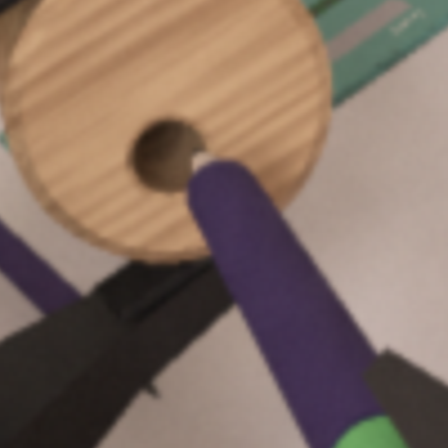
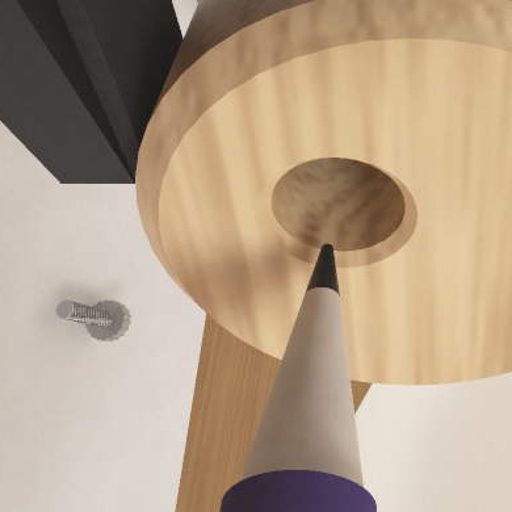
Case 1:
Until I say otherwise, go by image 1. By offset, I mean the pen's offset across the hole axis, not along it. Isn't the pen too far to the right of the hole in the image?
Yes

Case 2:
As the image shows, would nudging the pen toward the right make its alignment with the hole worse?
Yes

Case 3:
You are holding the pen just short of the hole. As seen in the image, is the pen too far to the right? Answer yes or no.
Yes

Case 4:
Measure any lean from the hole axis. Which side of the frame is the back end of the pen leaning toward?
Left

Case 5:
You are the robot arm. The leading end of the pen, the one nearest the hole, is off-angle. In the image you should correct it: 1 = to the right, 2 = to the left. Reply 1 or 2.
2

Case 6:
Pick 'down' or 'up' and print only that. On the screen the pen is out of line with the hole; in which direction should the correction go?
down

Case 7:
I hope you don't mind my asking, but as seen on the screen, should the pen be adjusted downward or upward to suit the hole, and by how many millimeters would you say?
Downward, 1.1 mm
